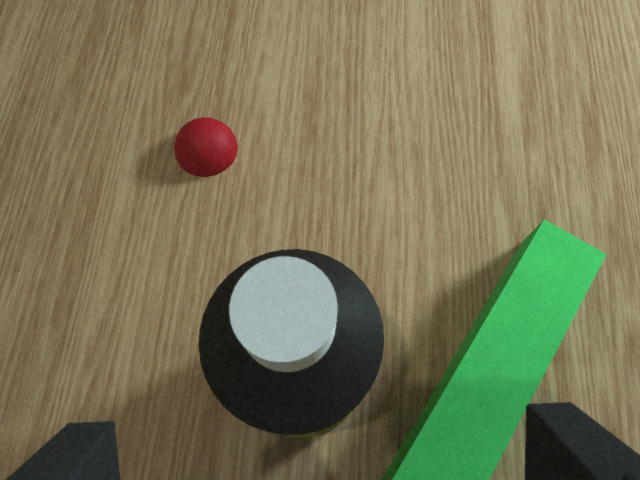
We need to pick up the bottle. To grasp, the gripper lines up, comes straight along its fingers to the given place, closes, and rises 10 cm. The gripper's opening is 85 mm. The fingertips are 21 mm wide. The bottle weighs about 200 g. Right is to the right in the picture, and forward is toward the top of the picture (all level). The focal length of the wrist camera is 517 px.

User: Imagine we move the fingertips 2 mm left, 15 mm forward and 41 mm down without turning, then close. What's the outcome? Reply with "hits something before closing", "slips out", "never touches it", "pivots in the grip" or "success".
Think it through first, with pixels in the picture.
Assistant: Open fingertips: (172, 407) and (462, 395)
Their height above the table: 96 mm
Way in: clear.
The fingers overlap it by 3 mm from their tips.
They meet a corner or a slope.
That's too steep for friction to hold.
Answer: slips out
